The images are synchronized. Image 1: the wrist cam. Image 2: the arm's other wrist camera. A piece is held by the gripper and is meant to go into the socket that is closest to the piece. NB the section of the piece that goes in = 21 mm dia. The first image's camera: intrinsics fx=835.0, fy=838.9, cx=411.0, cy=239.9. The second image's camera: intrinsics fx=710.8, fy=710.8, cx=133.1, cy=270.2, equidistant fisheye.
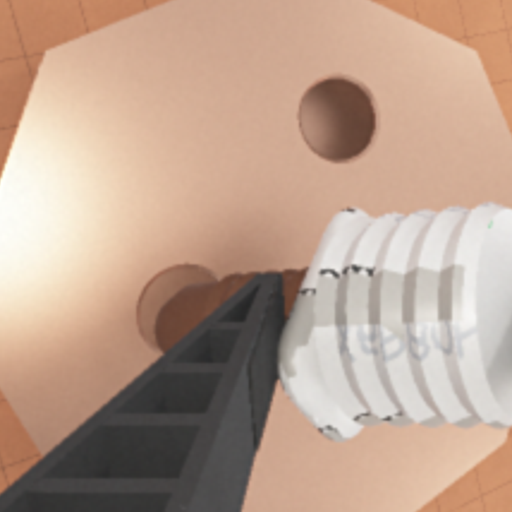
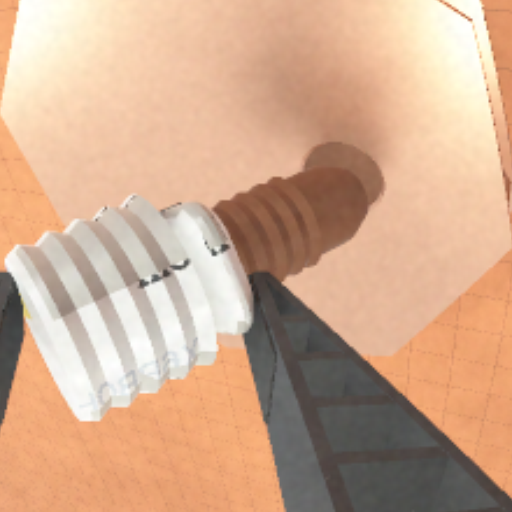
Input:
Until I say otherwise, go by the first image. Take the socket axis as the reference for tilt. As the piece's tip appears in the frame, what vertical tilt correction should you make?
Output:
Tip tilted up

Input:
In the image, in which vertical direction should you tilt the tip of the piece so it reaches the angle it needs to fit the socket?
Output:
Up

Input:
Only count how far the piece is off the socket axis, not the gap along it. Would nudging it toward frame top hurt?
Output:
No

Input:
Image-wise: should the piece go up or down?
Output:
Up

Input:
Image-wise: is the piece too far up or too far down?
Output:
Too far down

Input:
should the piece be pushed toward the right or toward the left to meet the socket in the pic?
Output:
toward the right

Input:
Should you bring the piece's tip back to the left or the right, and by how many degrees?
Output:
The right, 34°
